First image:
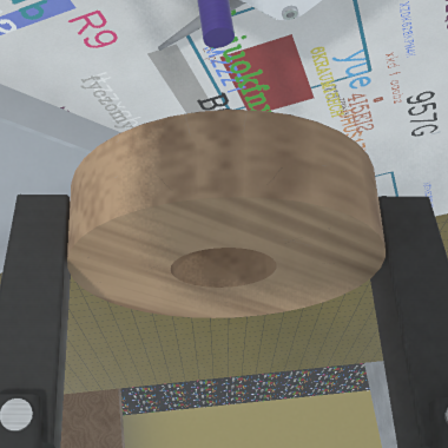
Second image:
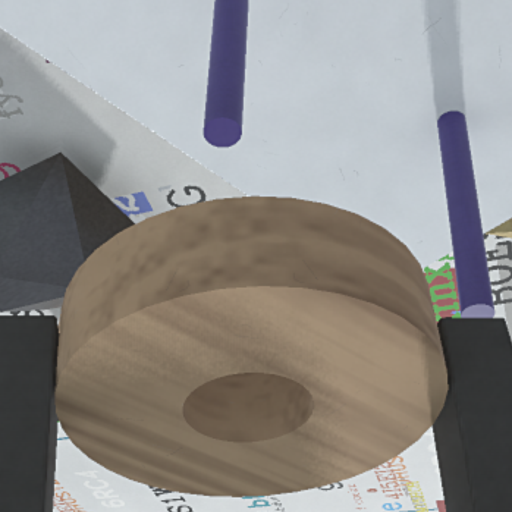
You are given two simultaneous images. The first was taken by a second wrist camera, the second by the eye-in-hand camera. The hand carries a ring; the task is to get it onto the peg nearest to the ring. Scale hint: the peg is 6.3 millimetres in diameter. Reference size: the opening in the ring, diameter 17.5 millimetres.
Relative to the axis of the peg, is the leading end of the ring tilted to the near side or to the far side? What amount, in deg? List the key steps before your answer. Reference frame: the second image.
If it were straight, the ring would be seen about 52° from end-on
It's seen about 53° from end-on
Its back end leans 53 - 52 = 1° to the far side, so its leading end points to the near side
=> Near side, 1°
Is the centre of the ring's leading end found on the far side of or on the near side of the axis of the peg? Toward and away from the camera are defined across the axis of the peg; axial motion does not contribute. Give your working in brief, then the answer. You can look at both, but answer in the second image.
The second image: leading end at [242, 324], peg at [222, 132]
The first image: leading end at [219, 192], peg at [218, 38]
Let g be the gap along the axis, d the offset away from the second image's camera, and s the offset to the right in the second image
s ≈ 4.6 mm
In the second image it looks 26.3 mm out along the axis: 0.66 g + 0.75 d - 0.02 s = 26.3
In the first image it looks 25.8 mm out along the axis: 0.79 g - 0.61 d - 0.1 s = 25.8
Solving: g = 36.0 mm, d = 3.5 mm
=> Far side
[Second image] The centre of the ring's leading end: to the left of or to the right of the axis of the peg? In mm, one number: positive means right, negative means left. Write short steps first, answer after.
Leading end at [242, 324], peg at [222, 132]
Gap along the axis ≈ 36.1 mm
Pushed straight on, it lands at [249, 150]
Its miss has a component of 28.4 px right
Scale that way ≈ 6.16 px/mm
Offset = 28.4 / 6.16 = 4.6 mm
=> 4.6
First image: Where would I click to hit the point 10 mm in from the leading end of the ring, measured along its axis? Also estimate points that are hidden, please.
[222, 245]
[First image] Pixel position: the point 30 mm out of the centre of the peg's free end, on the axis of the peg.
[239, 169]
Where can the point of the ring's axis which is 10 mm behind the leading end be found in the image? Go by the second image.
[246, 382]
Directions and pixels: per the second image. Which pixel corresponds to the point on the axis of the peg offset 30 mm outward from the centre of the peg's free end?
[212, 274]
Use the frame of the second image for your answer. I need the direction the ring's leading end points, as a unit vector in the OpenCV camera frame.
[0.01, -0.82, 0.57]
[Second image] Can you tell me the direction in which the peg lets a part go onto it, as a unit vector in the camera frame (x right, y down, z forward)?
[0.10, -0.82, 0.57]
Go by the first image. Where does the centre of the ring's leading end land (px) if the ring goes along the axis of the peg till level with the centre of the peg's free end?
[196, 28]
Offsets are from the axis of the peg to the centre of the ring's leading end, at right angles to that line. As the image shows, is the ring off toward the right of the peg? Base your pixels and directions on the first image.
No
